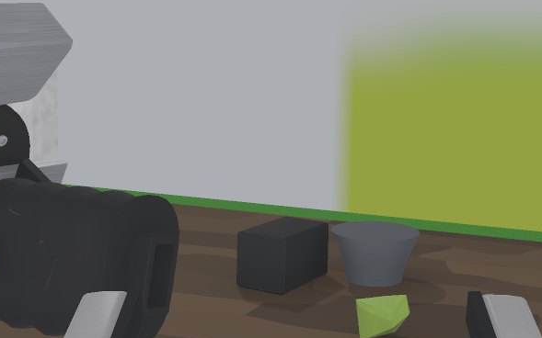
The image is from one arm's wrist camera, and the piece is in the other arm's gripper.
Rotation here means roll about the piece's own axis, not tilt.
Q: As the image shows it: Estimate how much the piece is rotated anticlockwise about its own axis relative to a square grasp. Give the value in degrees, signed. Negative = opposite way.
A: -13

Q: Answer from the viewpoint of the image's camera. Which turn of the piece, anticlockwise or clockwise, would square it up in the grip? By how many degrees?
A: 13° anticlockwise

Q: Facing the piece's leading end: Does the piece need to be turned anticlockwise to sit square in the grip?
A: Yes
